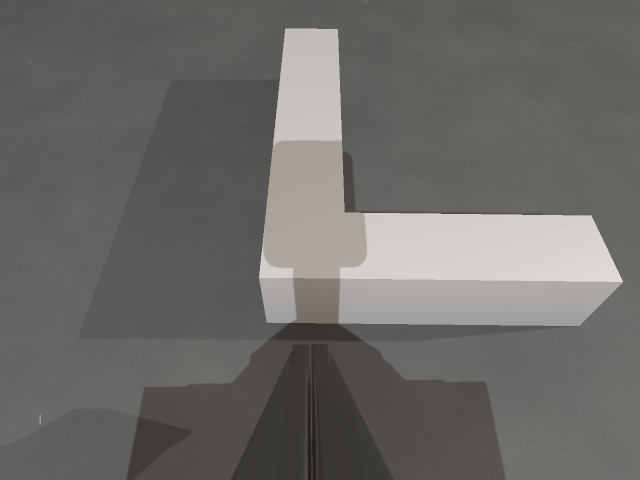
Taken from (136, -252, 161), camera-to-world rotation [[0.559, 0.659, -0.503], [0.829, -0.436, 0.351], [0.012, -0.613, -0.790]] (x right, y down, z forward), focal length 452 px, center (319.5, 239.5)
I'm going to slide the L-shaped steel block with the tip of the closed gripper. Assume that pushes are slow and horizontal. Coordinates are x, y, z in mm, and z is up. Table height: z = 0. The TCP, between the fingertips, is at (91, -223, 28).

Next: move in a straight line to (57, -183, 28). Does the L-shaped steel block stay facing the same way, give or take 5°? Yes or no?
Yes

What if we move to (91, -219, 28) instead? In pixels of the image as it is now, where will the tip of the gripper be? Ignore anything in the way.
(321, 363)

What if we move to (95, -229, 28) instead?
(300, 391)

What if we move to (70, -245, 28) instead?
(214, 352)

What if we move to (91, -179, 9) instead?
(410, 326)
